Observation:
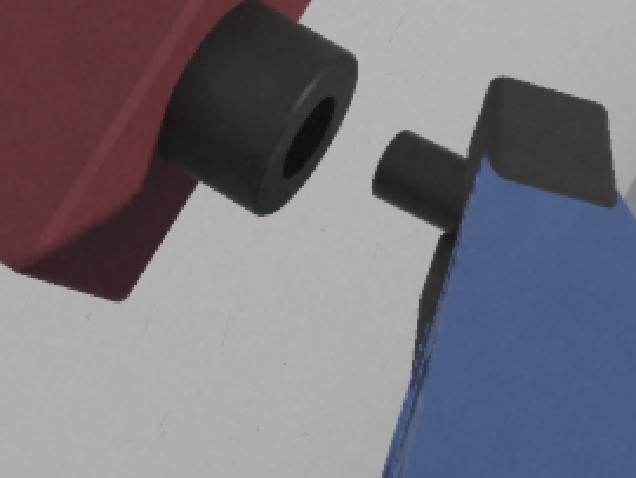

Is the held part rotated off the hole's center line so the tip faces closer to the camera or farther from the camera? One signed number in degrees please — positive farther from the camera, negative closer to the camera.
7
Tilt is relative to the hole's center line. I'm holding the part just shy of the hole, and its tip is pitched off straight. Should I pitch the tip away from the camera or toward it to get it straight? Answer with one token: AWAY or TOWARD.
TOWARD
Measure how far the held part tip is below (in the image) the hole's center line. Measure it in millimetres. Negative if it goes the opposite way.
-2
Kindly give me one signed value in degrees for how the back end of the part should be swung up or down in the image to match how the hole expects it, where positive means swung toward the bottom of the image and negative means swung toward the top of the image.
+4°
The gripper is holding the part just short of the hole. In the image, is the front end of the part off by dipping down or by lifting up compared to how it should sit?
down
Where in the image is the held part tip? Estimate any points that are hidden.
(391, 163)
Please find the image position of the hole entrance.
(309, 137)
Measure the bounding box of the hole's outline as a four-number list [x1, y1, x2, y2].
[282, 95, 335, 178]
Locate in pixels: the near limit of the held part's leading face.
(380, 157)
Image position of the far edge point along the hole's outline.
(320, 143)
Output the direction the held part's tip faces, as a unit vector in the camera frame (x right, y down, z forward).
[-0.87, -0.43, 0.25]
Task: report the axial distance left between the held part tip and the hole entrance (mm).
9
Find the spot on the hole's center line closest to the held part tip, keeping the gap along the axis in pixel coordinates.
(378, 177)
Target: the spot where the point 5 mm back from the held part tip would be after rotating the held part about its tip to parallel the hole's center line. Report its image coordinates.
(430, 186)
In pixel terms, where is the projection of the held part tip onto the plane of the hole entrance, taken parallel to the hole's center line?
(323, 123)
